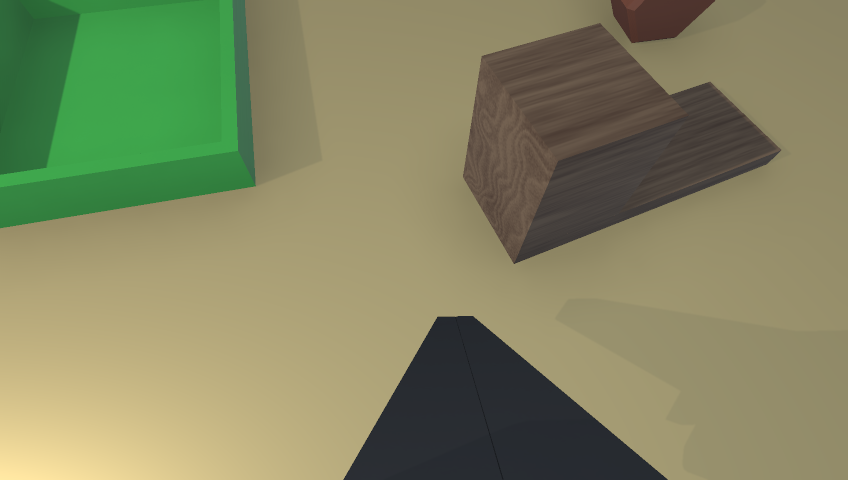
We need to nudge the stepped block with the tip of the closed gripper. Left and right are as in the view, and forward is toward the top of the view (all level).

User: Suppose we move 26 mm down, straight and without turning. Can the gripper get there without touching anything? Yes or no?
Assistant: Yes
